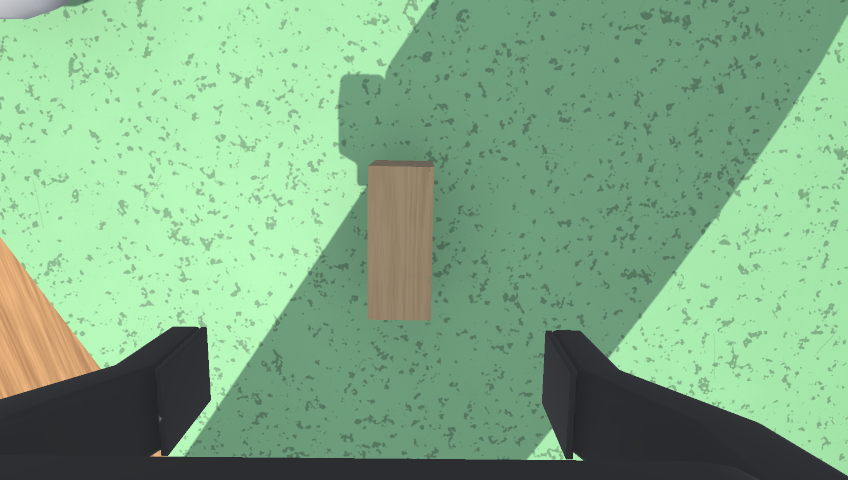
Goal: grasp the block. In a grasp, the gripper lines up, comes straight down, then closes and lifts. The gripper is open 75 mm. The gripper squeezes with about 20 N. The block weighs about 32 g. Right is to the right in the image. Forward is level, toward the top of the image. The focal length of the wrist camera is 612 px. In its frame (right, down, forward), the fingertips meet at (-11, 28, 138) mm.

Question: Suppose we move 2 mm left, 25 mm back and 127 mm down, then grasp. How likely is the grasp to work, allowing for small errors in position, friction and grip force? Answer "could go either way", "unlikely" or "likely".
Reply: likely
